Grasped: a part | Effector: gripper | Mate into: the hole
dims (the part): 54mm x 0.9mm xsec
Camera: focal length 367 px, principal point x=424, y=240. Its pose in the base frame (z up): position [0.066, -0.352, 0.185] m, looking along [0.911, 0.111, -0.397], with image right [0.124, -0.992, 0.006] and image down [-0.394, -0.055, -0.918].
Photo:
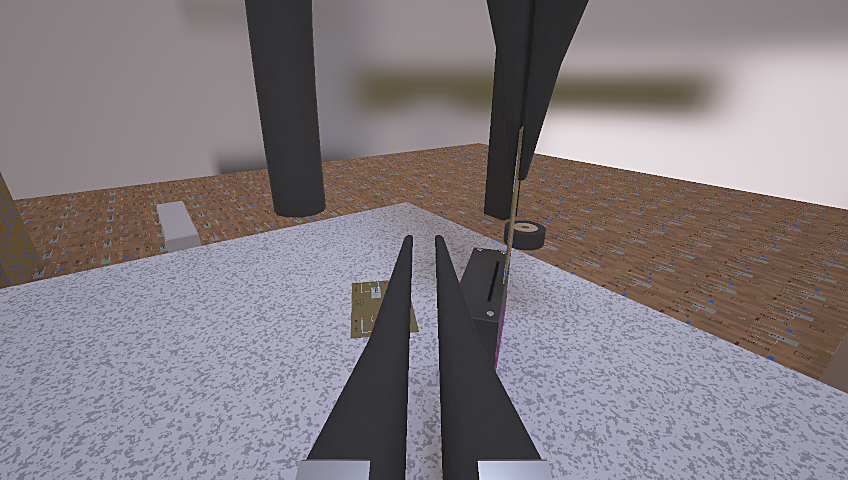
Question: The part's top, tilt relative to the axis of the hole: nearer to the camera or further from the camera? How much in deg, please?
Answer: further, 2°

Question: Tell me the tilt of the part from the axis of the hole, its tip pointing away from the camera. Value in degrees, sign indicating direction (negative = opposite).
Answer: -2

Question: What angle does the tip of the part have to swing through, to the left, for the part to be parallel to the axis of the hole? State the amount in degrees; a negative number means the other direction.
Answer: 0

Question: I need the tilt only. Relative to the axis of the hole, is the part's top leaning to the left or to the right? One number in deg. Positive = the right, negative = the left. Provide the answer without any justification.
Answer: 0

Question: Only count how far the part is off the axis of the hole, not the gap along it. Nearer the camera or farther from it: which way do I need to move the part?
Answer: Farther from it.

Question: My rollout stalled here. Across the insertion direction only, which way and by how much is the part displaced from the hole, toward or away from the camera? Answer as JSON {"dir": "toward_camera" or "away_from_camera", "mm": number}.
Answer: {"dir": "toward_camera", "mm": 2.5}

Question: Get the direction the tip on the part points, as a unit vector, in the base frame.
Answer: [-0.04, 0.01, -1.00]

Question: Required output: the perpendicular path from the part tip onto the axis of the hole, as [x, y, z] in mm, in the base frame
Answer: [3.4, 7.6, 0.0]

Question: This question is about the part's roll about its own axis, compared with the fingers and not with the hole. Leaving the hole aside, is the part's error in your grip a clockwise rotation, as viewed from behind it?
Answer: No

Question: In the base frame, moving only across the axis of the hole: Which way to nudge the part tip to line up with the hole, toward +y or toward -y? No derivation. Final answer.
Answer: +y

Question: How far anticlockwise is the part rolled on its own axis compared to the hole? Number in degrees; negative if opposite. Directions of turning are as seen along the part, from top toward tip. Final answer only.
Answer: 0

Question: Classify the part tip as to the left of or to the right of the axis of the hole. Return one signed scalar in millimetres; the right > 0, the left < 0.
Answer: 8.0

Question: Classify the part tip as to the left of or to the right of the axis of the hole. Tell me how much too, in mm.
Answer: right, 8.0 mm

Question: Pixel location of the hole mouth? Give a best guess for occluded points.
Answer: x=493, y=279

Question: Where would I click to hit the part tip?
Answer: x=507, y=265

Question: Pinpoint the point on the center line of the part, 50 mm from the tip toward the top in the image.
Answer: x=516, y=189

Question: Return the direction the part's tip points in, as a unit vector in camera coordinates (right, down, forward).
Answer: [-0.02, 0.93, 0.36]

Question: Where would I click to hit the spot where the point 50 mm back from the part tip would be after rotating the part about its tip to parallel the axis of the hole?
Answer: x=515, y=190

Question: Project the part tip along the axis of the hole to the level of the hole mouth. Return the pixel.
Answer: x=505, y=282

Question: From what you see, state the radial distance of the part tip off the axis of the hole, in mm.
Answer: 8.4 mm
